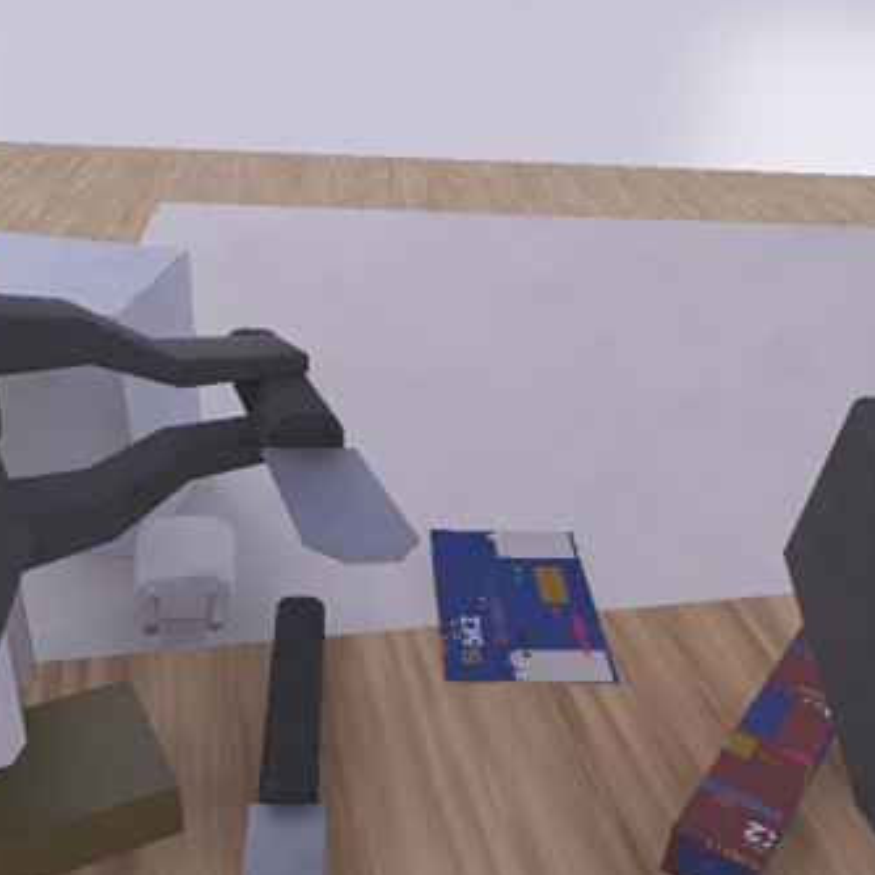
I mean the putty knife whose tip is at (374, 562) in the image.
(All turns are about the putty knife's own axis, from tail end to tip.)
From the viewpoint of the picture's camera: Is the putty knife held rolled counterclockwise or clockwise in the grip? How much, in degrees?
5 degrees clockwise
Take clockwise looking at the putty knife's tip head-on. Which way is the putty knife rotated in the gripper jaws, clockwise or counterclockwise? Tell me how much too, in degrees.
5 degrees clockwise
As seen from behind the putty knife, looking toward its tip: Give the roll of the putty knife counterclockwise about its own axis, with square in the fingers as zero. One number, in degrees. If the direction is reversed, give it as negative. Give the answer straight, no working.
+5
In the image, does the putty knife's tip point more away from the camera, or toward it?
Toward
